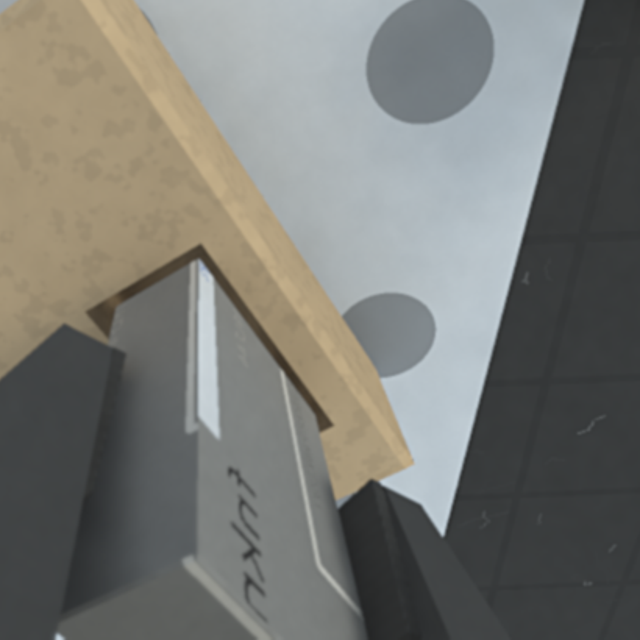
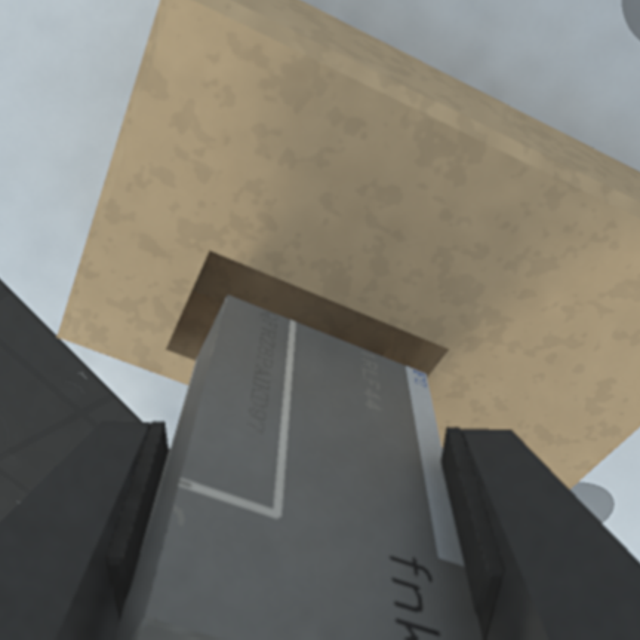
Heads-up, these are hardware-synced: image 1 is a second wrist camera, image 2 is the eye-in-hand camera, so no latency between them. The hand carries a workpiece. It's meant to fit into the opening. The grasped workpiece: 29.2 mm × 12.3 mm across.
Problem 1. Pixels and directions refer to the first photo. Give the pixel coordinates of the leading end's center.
[220, 362]
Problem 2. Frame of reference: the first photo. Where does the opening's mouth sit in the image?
[216, 372]
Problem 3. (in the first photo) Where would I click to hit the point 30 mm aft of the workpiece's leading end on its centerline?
[230, 568]
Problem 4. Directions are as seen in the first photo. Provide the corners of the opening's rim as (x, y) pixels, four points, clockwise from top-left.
[84, 311], [201, 242], [334, 425], [229, 476]
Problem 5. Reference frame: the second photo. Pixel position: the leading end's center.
[310, 366]
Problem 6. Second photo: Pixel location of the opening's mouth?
[304, 349]
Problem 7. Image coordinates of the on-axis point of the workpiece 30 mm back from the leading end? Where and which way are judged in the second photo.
[302, 578]
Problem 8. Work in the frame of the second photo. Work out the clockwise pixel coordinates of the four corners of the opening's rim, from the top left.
[209, 250], [449, 349], [384, 432], [165, 349]
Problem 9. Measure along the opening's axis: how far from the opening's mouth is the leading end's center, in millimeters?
0.9 mm
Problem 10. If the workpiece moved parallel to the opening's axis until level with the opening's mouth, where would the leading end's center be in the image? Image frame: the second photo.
[310, 362]
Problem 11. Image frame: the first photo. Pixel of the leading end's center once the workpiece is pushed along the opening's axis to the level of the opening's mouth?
[220, 358]
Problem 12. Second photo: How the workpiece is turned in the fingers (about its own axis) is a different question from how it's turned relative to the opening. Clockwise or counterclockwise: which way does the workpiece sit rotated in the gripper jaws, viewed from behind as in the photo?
Clockwise
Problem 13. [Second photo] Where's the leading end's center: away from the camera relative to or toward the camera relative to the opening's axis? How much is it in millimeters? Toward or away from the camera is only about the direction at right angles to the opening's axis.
Away, 2.2 mm
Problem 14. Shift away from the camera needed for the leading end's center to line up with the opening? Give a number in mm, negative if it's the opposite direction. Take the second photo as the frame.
-2.2
